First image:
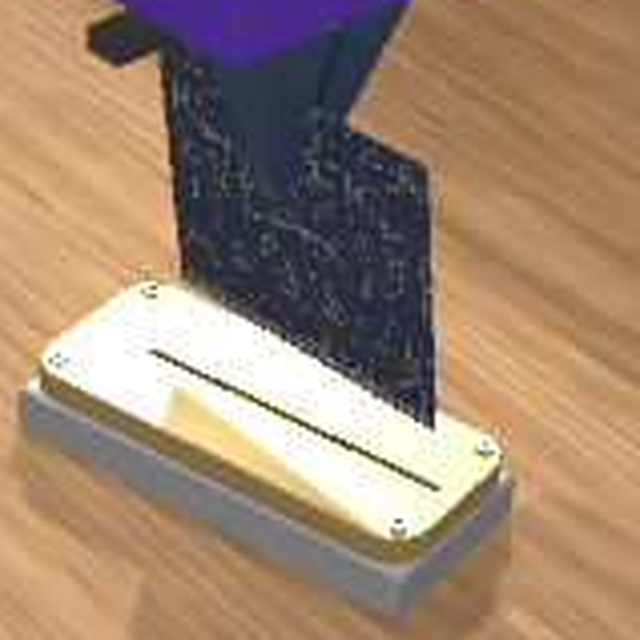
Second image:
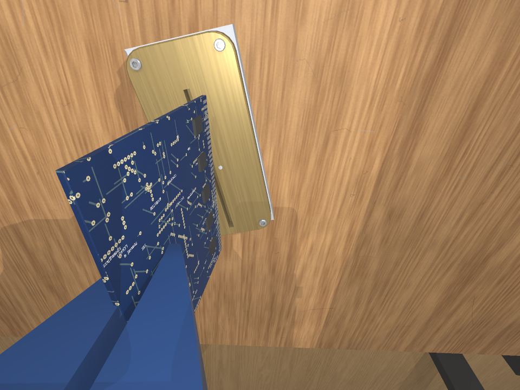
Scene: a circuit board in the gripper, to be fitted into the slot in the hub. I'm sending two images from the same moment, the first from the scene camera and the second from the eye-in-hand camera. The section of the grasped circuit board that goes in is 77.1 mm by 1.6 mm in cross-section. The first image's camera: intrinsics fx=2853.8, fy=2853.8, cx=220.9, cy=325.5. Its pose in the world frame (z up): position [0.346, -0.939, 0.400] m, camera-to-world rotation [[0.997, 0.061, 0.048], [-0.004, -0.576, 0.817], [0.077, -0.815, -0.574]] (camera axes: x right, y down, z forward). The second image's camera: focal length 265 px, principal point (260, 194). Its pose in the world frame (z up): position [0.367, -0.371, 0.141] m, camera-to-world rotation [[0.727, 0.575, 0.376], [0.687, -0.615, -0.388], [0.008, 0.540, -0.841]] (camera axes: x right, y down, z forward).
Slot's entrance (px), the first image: (290, 417)
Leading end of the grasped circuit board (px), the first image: (304, 352)
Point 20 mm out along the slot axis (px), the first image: (299, 344)
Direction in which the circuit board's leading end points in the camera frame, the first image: [0.07, 0.76, 0.64]
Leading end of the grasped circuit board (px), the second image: (213, 183)
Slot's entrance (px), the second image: (212, 168)
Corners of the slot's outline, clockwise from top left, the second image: (183, 91), (189, 89), (233, 226), (229, 226)
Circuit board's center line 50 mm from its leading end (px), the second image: (161, 261)
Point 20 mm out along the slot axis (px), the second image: (206, 189)
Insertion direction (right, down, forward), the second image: [-0.01, -0.54, 0.84]
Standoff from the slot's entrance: 16.4 mm
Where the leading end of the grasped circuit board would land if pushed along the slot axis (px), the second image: (218, 167)
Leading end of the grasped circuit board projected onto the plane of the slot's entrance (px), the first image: (297, 411)
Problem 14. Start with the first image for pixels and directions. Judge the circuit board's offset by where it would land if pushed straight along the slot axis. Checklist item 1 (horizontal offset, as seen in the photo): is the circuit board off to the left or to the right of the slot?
Right
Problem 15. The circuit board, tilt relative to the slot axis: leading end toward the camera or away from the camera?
Away
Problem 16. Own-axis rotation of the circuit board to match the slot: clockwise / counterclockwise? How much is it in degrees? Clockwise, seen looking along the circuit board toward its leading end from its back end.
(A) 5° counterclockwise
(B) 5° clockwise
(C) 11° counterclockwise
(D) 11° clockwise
C
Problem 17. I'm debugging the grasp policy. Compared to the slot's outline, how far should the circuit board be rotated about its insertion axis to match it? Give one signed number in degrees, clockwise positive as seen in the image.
-11°
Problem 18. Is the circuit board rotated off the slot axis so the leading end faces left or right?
Right
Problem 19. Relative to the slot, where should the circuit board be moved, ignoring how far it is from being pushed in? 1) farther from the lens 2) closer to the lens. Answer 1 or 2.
2
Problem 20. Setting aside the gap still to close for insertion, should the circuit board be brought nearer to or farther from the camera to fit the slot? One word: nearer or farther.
nearer
